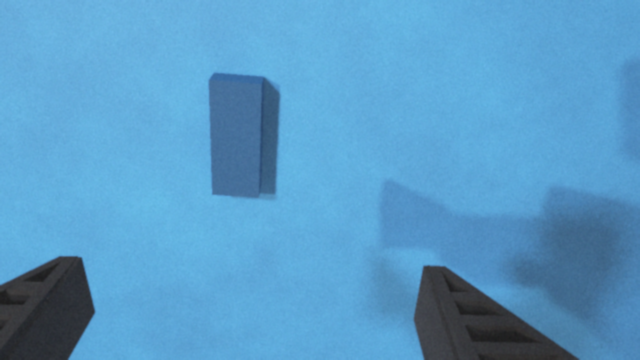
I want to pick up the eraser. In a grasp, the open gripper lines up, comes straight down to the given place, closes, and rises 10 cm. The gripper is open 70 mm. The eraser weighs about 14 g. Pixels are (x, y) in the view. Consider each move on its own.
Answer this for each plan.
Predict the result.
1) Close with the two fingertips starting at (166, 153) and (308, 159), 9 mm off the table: It's held firmly, and lifts cleanly.
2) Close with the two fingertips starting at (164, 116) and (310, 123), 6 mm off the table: It's held firmly, and lifts cleanly.
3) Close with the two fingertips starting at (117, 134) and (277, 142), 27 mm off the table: The fingers miss it, and close on air.
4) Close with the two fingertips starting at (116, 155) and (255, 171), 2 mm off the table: A finger hits the eraser on the way in.
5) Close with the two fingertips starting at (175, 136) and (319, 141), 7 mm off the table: It's held firmly, and lifts cleanly.
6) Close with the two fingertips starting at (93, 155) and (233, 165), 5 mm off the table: A finger hits the eraser on the way in.
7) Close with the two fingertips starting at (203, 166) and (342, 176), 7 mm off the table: It's held firmly, and lifts cleanly.
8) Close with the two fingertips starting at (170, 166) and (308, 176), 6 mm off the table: It's held firmly, and lifts cleanly.
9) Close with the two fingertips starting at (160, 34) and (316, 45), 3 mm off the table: The fingers miss it, and close on air.
